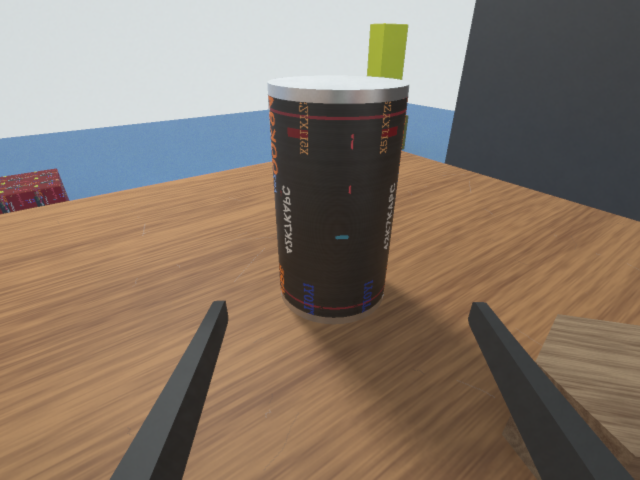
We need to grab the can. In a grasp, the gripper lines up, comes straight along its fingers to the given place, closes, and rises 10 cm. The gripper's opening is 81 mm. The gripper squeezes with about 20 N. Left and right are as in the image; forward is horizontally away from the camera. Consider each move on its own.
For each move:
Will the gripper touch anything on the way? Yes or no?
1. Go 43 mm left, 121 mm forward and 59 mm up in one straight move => Yes
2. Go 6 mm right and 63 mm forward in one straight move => No
